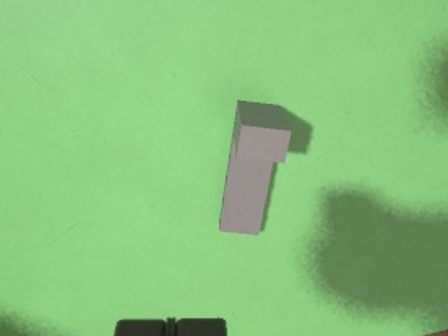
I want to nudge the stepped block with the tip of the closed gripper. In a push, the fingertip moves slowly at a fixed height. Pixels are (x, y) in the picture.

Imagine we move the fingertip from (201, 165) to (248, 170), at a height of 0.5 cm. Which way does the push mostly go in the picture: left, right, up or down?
right

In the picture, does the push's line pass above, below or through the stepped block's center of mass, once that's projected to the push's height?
Below it

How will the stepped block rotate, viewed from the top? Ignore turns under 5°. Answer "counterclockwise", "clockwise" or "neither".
counterclockwise
